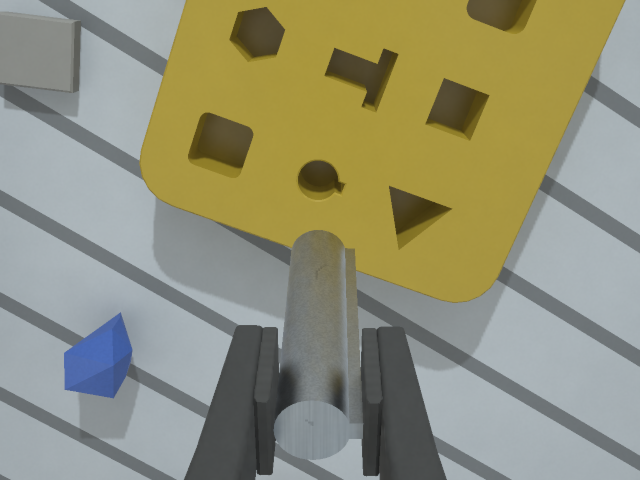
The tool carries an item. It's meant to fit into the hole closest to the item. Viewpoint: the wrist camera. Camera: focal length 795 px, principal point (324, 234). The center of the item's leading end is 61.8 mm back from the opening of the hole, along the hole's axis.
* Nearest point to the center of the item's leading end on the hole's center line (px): (311, 255)
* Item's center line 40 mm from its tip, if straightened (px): (312, 343)

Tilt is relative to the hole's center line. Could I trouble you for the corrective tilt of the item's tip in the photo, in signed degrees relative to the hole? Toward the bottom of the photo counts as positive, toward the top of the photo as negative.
+10.5°

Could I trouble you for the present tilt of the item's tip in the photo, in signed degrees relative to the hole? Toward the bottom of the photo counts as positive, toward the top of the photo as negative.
-10.5°
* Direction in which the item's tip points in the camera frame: [0.01, -0.47, 0.88]
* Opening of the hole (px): (318, 180)
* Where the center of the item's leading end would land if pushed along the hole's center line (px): (323, 179)

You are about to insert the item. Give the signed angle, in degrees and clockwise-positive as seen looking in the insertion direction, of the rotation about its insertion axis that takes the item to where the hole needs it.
+19.7°

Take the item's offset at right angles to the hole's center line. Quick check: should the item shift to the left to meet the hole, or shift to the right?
It should shift to the left.

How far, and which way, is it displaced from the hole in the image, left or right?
1 mm right
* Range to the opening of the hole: 21.1 cm
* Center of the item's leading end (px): (318, 254)

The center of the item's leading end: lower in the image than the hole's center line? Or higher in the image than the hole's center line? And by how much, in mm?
0 mm
